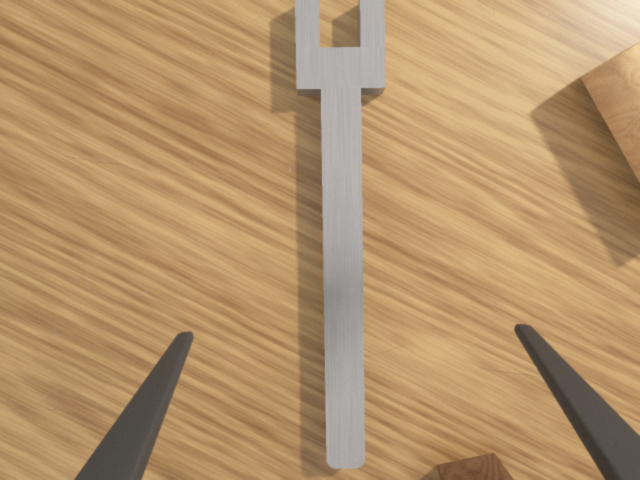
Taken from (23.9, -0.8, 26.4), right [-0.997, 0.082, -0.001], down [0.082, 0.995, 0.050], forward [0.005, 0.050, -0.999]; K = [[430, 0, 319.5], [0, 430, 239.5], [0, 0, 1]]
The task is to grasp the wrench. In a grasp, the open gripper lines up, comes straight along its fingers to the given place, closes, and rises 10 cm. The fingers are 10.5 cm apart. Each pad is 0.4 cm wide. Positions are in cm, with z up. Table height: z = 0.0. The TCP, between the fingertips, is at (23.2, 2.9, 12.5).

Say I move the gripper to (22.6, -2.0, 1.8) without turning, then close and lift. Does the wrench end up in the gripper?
No
